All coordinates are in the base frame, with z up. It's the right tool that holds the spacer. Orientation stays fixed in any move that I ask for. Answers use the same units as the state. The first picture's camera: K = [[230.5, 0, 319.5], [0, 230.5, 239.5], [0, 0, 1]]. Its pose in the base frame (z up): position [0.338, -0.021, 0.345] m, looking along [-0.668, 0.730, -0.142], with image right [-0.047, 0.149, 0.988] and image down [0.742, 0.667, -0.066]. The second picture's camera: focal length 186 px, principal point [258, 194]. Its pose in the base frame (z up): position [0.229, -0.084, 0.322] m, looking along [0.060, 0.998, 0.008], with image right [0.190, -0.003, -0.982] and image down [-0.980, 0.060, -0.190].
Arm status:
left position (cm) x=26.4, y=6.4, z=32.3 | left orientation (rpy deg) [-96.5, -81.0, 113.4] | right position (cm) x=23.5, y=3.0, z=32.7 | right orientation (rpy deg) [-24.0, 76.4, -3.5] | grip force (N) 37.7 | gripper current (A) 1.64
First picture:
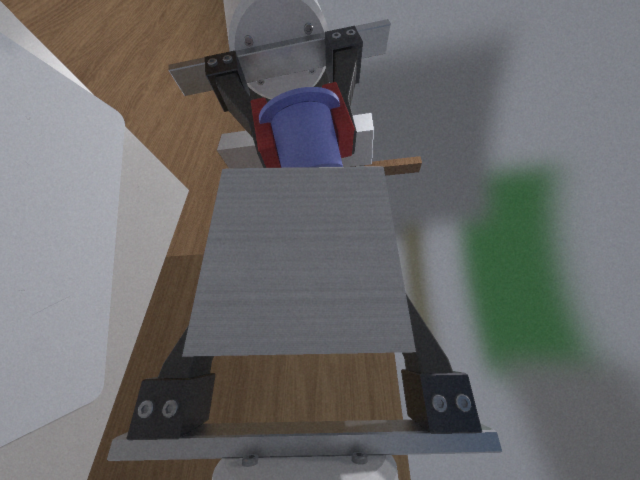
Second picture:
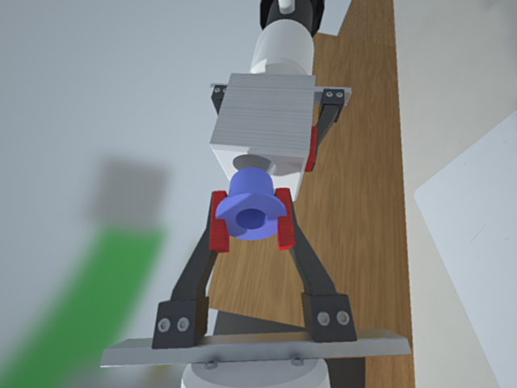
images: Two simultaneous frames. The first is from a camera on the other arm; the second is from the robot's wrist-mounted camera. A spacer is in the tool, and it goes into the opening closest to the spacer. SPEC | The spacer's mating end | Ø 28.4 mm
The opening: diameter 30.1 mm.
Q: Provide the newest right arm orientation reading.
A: [-24.0, 76.4, -3.5]
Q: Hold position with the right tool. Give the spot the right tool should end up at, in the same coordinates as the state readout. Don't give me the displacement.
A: x=23.5, y=3.0, z=32.7
